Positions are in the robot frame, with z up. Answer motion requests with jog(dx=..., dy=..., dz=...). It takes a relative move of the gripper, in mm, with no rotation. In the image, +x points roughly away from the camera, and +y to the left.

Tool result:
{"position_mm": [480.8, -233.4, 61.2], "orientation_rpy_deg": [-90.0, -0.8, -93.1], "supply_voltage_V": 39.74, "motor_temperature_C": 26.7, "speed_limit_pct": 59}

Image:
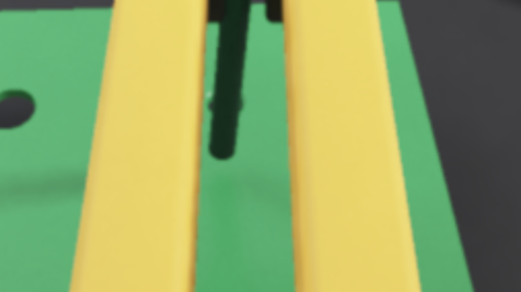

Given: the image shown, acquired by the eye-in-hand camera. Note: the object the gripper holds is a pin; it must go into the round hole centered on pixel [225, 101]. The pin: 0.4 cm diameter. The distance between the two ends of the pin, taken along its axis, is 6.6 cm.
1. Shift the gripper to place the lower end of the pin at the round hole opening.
jog(dx=12.2, dy=-0.9, dz=-4.1)
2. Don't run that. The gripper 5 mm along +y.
jog(dx=0.0, dy=5.0, dz=0.0)
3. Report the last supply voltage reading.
39.74 V
